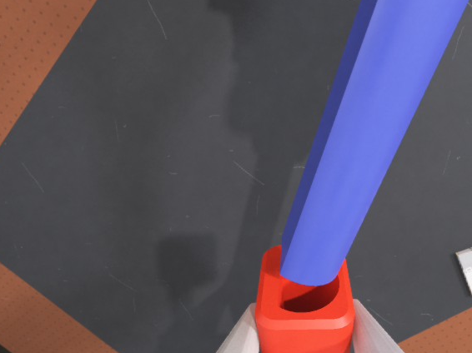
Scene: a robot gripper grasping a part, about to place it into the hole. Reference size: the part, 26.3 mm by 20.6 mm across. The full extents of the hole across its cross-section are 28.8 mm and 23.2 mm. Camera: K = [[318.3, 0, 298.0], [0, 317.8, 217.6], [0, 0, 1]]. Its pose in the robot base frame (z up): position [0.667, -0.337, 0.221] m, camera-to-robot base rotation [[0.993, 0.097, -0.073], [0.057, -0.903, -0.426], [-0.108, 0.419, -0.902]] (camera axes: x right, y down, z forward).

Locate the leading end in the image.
(301, 260)
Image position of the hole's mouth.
(301, 282)
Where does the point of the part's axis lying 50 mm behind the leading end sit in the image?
(356, 119)
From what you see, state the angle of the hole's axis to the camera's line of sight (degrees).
43°
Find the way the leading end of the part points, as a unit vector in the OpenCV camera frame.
[-0.29, 0.82, 0.49]
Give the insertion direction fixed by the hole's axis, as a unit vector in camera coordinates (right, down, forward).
[0.03, 0.82, 0.58]
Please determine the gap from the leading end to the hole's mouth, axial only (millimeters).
15.4 mm
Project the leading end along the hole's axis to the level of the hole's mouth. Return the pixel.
(302, 290)
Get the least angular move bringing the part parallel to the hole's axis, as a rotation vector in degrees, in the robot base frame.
[6, -3, 18]
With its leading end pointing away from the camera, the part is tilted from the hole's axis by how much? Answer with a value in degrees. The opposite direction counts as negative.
-4
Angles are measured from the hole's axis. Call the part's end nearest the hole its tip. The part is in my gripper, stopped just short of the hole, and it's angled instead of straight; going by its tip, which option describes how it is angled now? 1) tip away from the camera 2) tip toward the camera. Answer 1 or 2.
2
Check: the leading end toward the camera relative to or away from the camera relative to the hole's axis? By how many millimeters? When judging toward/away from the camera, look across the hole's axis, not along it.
Toward, 4.4 mm
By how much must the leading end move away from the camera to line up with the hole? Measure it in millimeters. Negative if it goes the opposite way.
4.4
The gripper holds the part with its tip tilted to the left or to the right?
The tip is tilted to the left.
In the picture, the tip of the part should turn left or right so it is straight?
right
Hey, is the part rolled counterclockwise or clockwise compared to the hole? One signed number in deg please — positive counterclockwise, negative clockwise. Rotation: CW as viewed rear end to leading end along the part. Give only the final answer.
0
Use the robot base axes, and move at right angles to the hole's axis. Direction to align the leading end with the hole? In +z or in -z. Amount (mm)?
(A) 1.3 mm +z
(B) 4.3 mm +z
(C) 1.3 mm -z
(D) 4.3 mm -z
D
